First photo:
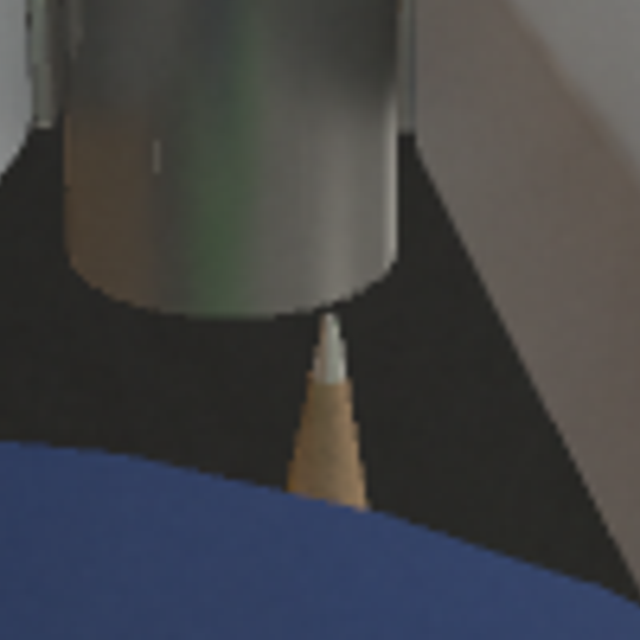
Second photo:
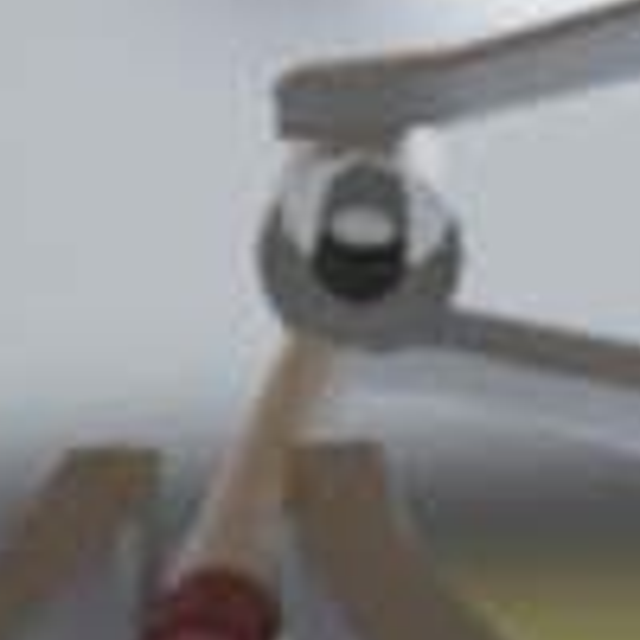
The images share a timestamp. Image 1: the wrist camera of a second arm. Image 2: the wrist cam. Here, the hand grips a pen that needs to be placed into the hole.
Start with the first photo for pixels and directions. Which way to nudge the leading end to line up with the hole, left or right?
Left
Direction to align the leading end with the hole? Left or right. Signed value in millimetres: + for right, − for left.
-8
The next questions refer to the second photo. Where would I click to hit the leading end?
(329, 334)
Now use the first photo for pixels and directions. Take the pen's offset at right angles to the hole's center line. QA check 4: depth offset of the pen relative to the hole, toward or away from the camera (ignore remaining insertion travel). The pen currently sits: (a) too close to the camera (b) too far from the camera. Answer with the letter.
b
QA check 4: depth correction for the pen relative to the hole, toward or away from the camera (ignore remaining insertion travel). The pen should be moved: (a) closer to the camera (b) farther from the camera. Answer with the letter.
a
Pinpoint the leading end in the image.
(330, 317)
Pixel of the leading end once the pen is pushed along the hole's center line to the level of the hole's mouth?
(329, 228)
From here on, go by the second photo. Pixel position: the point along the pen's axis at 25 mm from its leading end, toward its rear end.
(310, 383)
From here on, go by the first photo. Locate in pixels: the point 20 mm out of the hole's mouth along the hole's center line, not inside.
(238, 463)
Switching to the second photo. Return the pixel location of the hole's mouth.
(359, 258)
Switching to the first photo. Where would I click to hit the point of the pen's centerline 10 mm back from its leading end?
(327, 420)
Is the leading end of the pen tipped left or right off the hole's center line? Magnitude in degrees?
Right, 2 deg
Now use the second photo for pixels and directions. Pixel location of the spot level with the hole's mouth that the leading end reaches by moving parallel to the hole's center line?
(331, 318)
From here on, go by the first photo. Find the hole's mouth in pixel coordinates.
(232, 246)
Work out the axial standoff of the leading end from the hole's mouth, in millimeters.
8 mm
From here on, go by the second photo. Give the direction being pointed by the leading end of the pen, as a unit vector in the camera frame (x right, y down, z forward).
[0.06, -0.09, 0.99]
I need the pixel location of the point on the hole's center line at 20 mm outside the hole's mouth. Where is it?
(355, 295)
